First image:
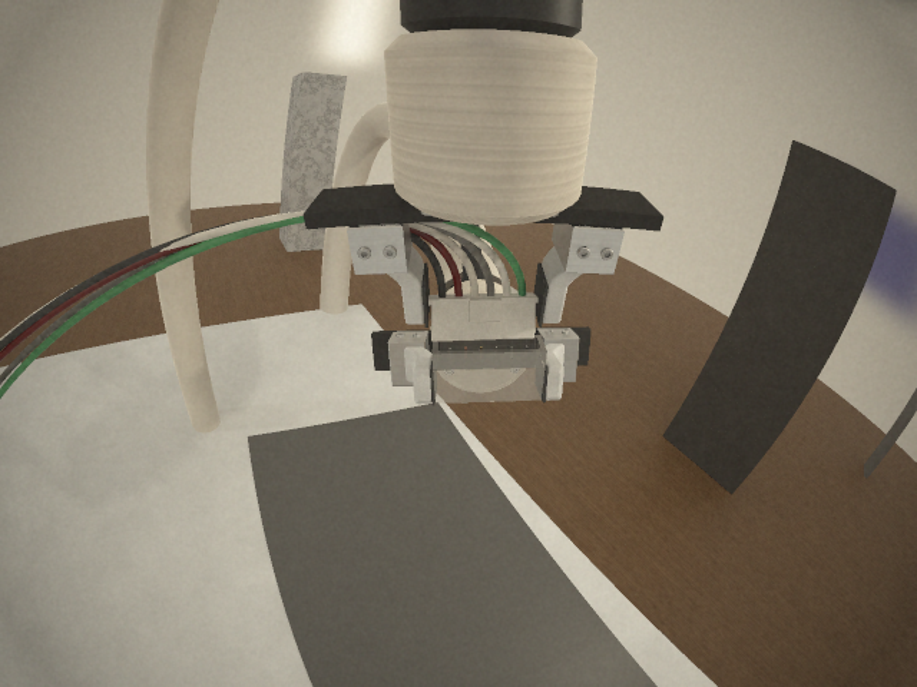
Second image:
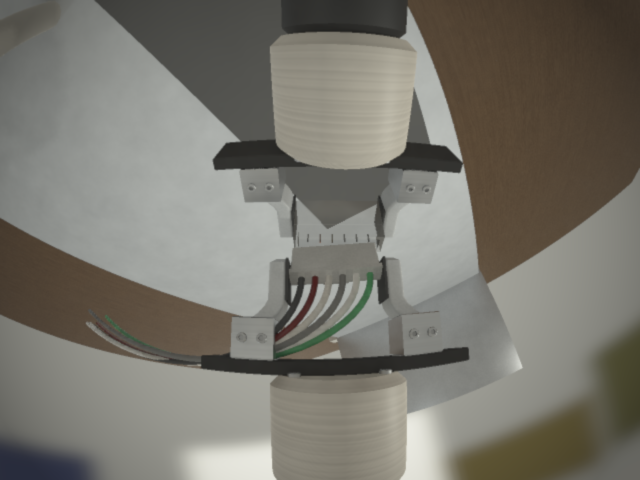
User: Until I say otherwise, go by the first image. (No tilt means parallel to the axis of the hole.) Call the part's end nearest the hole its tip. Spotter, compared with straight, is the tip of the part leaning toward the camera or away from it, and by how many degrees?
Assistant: Toward the camera, 12.1°
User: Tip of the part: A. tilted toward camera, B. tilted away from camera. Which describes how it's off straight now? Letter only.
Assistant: A
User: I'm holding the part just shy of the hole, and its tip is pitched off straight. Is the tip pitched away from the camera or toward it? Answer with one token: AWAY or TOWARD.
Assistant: TOWARD
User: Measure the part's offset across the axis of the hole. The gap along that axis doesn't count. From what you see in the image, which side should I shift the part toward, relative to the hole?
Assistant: The right
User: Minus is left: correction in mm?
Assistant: 2.4 mm
